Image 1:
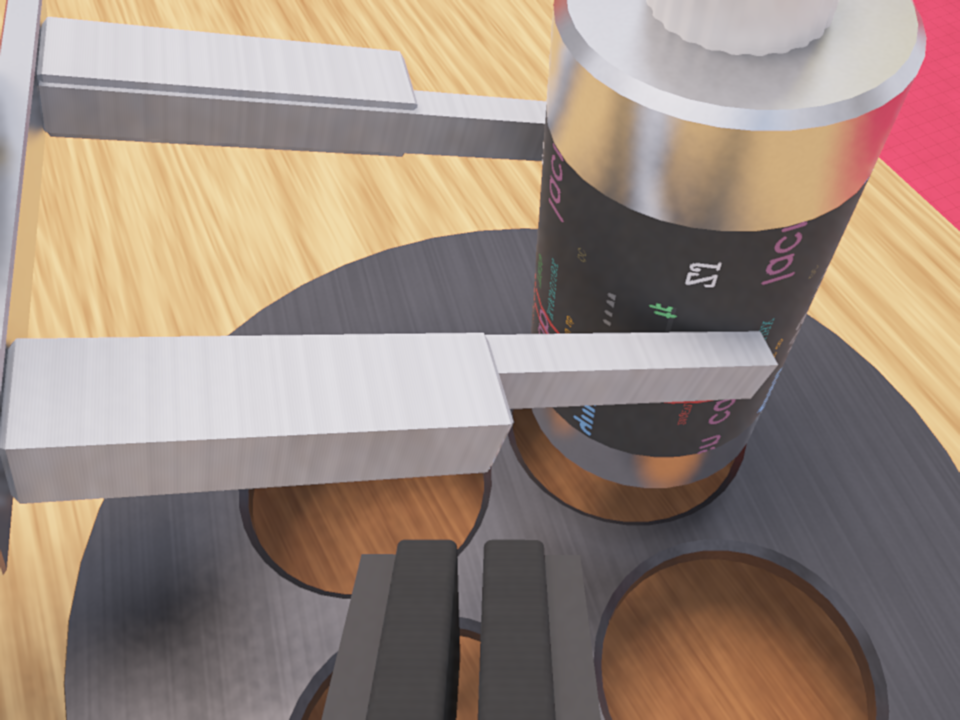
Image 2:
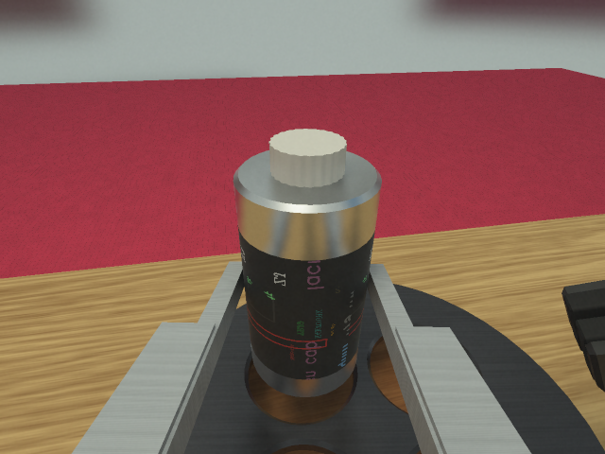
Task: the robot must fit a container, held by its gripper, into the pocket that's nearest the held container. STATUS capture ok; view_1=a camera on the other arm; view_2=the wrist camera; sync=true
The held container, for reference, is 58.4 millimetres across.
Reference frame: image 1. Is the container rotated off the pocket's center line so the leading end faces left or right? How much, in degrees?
0°
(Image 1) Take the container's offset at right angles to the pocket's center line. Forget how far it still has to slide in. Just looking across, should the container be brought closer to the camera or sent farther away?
farther away
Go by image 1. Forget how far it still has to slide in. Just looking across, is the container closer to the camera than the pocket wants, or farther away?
closer
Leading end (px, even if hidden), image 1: (640, 390)
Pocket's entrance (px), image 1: (625, 415)
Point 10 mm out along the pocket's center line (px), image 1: (630, 394)
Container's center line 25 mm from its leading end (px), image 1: (655, 331)
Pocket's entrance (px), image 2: (301, 368)
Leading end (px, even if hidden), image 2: (304, 350)
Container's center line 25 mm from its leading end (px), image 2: (305, 319)
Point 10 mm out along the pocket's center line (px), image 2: (301, 357)
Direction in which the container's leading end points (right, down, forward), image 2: [-0.01, 0.83, 0.55]
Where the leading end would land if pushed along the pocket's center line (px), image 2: (304, 365)
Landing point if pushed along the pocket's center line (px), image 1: (633, 420)
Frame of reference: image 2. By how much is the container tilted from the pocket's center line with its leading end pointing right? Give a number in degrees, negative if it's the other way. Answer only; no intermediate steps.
0
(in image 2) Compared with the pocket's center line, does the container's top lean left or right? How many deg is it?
0°
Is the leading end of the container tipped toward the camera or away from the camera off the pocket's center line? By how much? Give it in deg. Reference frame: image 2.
0°
